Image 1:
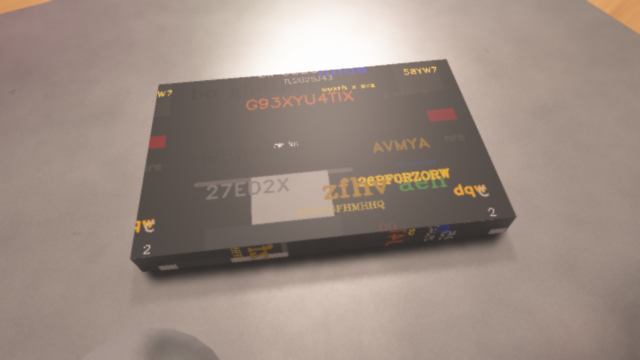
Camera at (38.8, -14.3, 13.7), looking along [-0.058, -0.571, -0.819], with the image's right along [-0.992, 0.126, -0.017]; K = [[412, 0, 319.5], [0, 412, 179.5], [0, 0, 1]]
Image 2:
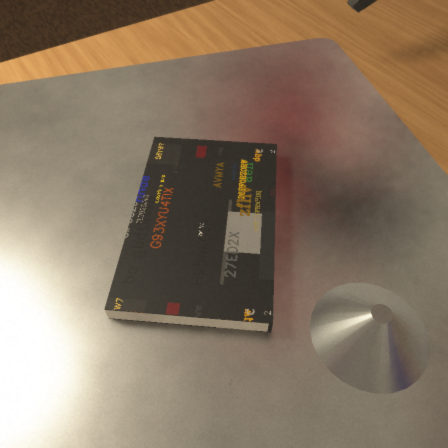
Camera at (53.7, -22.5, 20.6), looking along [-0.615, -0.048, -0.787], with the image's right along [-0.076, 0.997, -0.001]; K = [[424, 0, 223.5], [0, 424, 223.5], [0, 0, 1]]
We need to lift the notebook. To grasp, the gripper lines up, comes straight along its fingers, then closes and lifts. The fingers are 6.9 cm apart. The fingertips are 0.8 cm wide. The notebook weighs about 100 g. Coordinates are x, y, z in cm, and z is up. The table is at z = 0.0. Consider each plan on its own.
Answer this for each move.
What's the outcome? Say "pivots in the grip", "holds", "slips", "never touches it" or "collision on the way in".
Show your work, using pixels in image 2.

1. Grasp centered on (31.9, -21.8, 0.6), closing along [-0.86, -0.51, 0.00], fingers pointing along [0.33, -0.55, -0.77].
Open fingertips: (235, 124) and (284, 186)
Their height above the table: 0.6 cm
Way in: clear.
The fingers overlap it by 0.9 cm from their tips.
They meet a corner or a slope.
That's too steep for friction to hold.
Answer: slips

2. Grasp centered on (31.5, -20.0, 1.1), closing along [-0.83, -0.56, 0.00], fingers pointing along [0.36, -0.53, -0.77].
Open fingertips: (257, 118) and (315, 178)
Their height above the table: 1.1 cm
Way in: clear.
Between the pads: nothing. They close 0.3 cm short of it.
Answer: never touches it
